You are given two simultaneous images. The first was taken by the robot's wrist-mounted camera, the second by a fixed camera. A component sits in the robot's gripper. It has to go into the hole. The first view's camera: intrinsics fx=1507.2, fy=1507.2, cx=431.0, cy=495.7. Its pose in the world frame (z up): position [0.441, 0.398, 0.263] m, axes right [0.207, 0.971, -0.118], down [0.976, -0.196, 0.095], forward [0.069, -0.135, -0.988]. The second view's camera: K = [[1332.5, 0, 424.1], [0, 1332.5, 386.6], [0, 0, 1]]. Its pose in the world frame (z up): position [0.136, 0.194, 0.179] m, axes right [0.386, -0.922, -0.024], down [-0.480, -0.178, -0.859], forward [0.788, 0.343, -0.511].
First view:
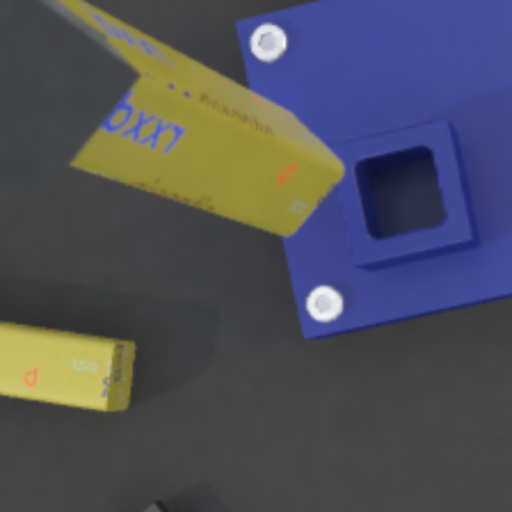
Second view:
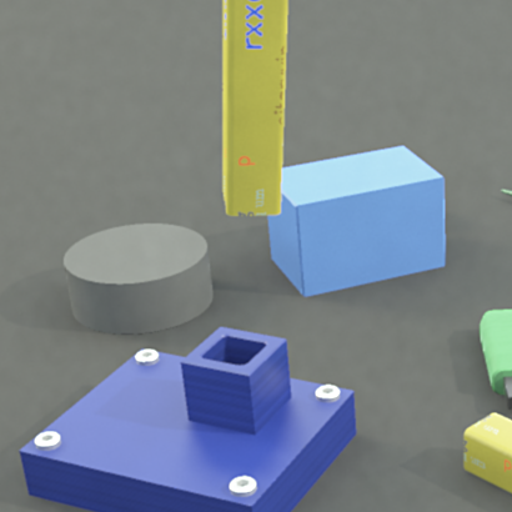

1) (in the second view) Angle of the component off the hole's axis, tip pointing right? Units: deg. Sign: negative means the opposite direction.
-5.4
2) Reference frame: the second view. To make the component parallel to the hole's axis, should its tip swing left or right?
Right
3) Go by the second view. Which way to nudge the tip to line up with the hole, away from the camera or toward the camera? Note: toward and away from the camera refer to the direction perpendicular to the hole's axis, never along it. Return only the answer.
Away
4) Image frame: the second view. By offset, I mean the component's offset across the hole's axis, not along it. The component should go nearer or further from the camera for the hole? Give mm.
Further, 5.6 mm.
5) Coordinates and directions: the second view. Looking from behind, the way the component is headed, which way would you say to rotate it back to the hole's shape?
Clockwise.
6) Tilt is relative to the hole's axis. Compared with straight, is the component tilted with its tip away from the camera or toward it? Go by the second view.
It's tilted with its tip away from the camera.
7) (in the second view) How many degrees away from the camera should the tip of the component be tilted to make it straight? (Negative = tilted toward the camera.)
-9.9°
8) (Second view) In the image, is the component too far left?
No
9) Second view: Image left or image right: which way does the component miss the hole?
Image right
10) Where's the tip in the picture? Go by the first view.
x=286, y=173
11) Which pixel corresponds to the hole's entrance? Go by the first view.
x=399, y=192
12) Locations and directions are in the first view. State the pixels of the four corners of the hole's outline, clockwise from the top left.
x=351, y=161, x=430, y=142, x=447, y=223, x=368, y=240
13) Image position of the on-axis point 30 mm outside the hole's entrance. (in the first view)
x=372, y=171
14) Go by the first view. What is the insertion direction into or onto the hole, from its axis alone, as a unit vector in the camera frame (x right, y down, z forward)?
[0.12, -0.09, 0.99]
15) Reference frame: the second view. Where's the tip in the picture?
x=251, y=201
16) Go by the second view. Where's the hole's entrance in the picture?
x=234, y=349
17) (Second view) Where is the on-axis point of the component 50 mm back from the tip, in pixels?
x=254, y=14
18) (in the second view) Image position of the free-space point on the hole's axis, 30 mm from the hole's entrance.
x=222, y=249
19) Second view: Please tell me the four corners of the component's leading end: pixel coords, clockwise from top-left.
x=222, y=187, x=275, y=186, x=281, y=215, x=226, y=216
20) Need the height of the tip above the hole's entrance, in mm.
45.0 mm
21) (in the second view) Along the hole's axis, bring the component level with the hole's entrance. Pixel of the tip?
x=266, y=356
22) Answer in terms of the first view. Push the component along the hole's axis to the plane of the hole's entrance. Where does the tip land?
x=341, y=204
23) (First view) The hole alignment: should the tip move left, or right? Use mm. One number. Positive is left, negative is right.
-10.1
